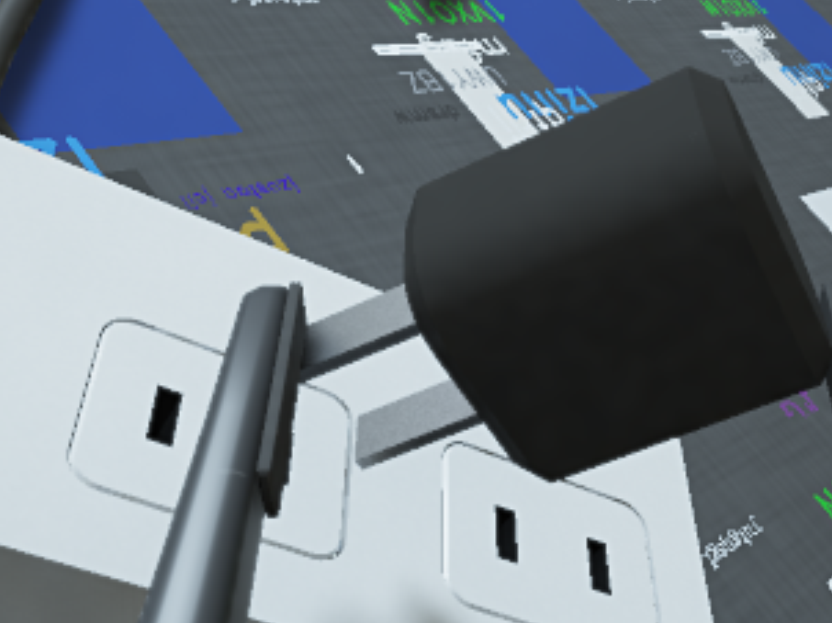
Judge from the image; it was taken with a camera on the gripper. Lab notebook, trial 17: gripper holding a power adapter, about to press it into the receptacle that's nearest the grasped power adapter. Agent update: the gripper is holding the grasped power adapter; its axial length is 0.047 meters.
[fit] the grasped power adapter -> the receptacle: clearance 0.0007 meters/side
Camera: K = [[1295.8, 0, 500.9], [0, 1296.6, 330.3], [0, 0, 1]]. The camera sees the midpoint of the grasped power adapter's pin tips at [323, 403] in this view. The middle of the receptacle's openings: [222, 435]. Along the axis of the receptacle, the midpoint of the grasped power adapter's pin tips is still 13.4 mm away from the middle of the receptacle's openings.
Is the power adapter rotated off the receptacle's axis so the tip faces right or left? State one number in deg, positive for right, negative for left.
-30
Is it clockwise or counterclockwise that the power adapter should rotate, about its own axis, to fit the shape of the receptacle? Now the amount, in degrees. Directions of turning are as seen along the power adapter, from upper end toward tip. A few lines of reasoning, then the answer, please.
Across its tip, its midline runs from [283, 356] to [360, 448]
Matched to the receptacle, that would run from [282, 357] to [360, 446]
So it's rolled about 2° clockwise
Final answer: Counterclockwise, 2 degrees
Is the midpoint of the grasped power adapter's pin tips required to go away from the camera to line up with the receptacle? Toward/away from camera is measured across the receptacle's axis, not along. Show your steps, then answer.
Tip at [323, 403], receptacle at [222, 435]
Gap along the axis ≈ 13.4 mm
Pushed straight in, it lands at [266, 482]
Its miss has a component of 14.6 px toward the camera
Scale that way ≈ 7.07 px/mm
Offset = 14.6 / 7.07 = 2.1 mm
Final answer: Yes
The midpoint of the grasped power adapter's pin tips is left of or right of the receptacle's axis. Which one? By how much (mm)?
Right, 6.5 mm
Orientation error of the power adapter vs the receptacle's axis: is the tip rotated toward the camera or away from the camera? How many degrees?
Toward, 13 degrees
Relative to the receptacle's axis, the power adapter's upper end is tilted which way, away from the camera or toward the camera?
Away
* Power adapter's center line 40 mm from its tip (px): [707, 248]
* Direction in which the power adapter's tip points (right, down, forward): [-0.89, 0.36, 0.27]
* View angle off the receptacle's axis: 44 degrees
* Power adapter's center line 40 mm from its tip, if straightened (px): [541, 99]
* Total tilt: 32 degrees
